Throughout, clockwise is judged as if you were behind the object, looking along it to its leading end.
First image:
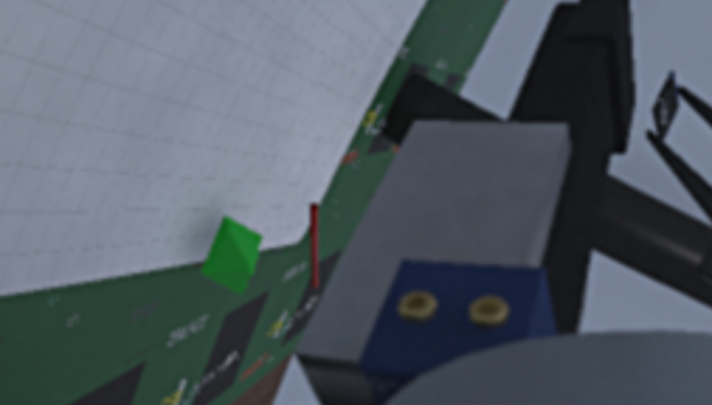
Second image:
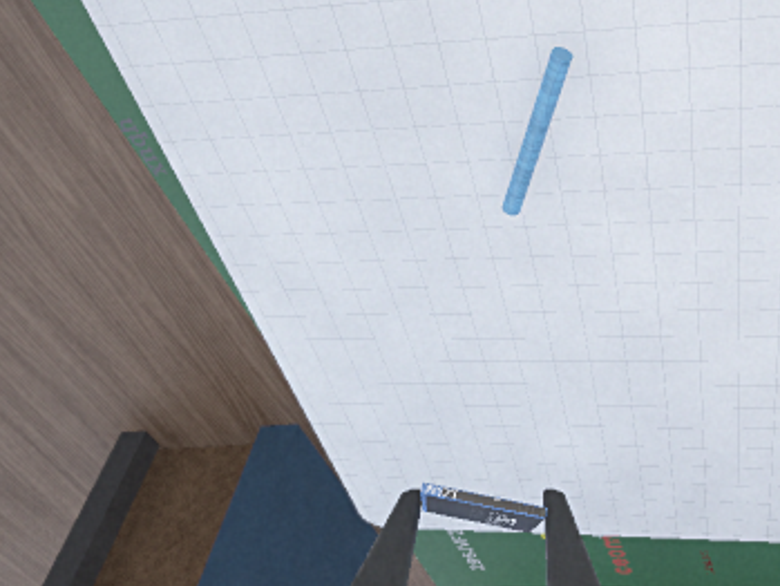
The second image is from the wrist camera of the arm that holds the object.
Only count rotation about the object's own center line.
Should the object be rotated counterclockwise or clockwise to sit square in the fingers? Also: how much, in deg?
11° counterclockwise
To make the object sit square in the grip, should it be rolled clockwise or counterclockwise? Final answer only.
Counterclockwise
